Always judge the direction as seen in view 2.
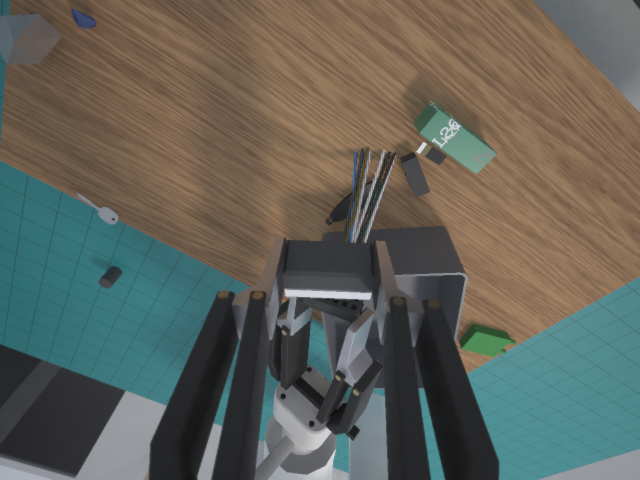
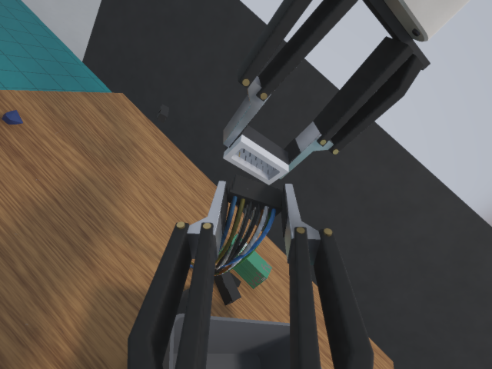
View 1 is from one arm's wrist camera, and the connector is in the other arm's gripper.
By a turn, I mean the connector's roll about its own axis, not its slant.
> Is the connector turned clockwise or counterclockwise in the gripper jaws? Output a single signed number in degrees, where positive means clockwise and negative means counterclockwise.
+19
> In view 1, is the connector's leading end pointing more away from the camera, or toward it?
toward
